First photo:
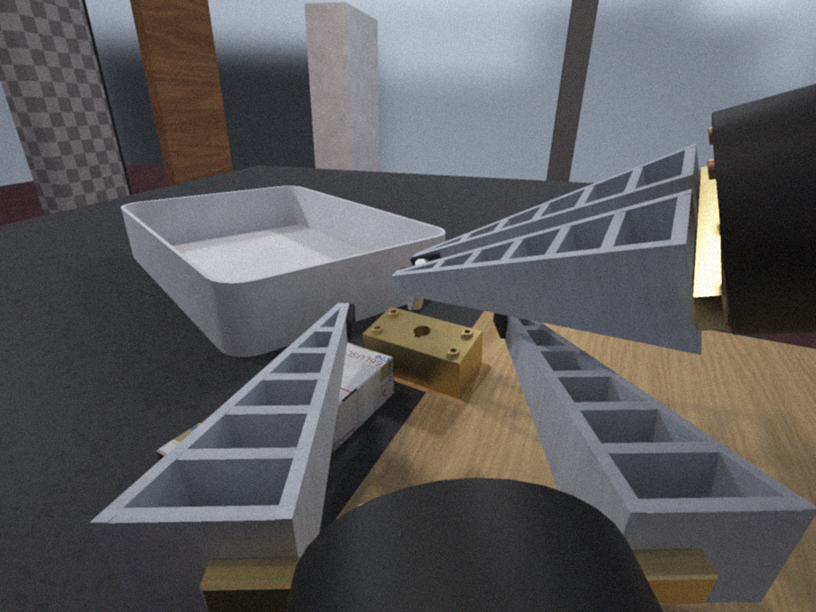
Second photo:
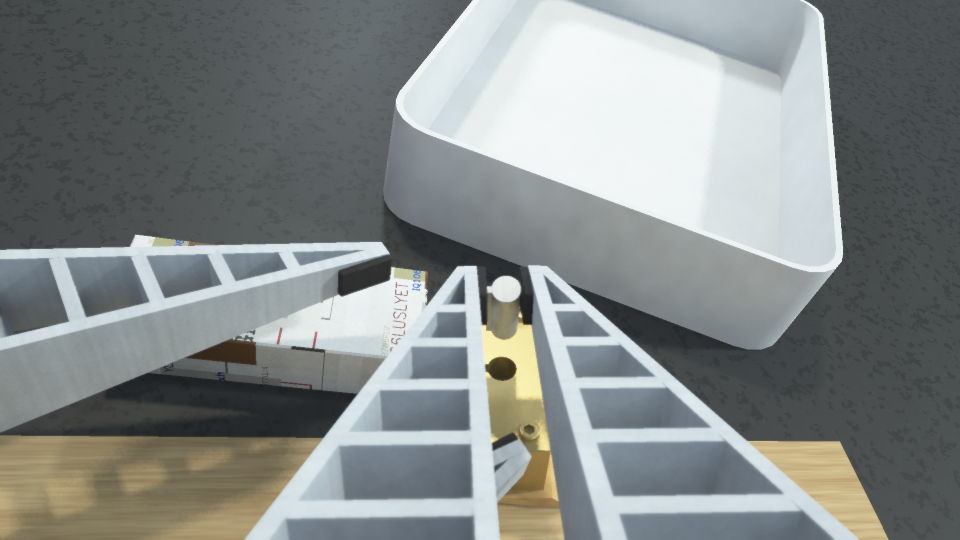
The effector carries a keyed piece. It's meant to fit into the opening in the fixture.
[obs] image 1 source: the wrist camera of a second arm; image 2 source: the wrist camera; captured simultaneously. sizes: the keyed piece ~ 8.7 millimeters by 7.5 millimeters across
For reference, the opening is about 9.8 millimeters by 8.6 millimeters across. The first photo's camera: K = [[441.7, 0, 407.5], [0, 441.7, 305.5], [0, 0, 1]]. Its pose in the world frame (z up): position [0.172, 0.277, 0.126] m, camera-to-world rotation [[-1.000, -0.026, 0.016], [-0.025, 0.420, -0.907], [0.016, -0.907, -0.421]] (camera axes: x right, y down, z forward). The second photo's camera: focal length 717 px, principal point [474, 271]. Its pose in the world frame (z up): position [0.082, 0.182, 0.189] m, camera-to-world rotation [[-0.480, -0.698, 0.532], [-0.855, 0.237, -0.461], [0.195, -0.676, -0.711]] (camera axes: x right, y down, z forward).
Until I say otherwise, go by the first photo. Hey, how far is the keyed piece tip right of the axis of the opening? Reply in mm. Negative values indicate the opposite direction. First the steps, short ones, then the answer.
Tip at [414, 304], opening at [422, 330]
Gap along the axis ≈ 14.8 mm
Pushed straight in, it lands at [416, 329]
Its miss has a component of 5.6 px left
Scale that way ≈ 2.04 px/mm
Offset = 5.6 / 2.04 = 2.7 mm
Answer: -2.7

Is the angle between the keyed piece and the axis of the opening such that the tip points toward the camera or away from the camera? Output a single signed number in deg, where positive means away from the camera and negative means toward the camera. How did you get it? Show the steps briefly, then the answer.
Tip at [414, 304]
10 mm back along its center line: [418, 288]
If it were straight, that would be at [413, 286]
The difference has a component of 2.0 px toward the camera
At about 1.13 px/mm, that's 2.0 / 1.13 = 1.8 mm
Its rear end leans asin(1.8 / 10) = 10° that way, so its tip points away from the camera
Answer: 10

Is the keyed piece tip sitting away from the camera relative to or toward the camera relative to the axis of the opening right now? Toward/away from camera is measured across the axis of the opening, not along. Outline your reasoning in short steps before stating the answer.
The first photo: tip at [414, 304], opening at [422, 330]
The second photo: tip at [503, 327], opening at [501, 368]
Let g be the gap along the axis, d the offset away from the first photo's camera, and s the offset to the right in the first photo
s ≈ -2.7 mm
In the first photo it looks 12.8 mm out along the axis: 0.8 g + 0.6 d = 12.8
In the second photo it looks -0.3 mm across the axis (right is positive): 0.8 d + 0.6 s = -0.3
Solving: g = 14.8 mm, d = 1.6 mm
Answer: away

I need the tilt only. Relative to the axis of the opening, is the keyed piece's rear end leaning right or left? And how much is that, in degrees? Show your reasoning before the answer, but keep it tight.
Tip at [414, 304]
10 mm back along its center line: [418, 288]
If it were straight, that would be at [413, 286]
The difference has a component of 4.9 px right
At about 2.18 px/mm, that's 4.9 / 2.18 = 2.2 mm
Its rear end leans asin(2.2 / 10) = 13° that way, so its tip points left
Answer: right, 13°
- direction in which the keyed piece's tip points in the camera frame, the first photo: [-0.16, 0.72, 0.68]
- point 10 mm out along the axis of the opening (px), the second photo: [503, 347]
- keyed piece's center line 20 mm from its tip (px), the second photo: [505, 296]
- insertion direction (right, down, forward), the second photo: [-0.02, 0.69, 0.73]
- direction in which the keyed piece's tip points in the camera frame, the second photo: [0.01, 0.46, 0.89]
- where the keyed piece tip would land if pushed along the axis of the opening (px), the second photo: [501, 359]

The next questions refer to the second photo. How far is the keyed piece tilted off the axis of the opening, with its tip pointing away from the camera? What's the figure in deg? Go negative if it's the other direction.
16

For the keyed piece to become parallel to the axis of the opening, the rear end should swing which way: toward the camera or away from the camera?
away
